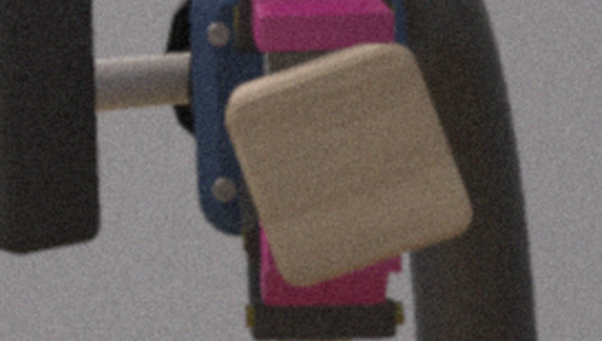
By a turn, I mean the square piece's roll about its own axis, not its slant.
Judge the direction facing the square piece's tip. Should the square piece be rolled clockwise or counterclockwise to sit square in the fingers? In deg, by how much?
18 deg clockwise
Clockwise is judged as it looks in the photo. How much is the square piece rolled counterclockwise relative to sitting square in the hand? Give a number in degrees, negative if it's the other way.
18
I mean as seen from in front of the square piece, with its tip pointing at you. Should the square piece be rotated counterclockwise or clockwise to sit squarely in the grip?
Clockwise
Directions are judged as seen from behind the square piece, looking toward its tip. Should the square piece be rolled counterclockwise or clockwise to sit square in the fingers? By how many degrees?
18 deg counterclockwise
